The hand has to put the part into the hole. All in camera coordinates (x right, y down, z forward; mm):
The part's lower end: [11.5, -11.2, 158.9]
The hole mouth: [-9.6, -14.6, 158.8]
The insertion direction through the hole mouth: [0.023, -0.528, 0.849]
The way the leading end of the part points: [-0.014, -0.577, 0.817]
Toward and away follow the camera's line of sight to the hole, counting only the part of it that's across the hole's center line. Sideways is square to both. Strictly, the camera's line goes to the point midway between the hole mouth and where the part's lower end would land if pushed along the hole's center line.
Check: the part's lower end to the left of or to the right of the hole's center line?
right
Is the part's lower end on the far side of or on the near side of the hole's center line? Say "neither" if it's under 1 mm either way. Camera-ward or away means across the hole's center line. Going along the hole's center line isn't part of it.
far side
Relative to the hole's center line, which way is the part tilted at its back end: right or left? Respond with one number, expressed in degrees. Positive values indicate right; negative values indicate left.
+2
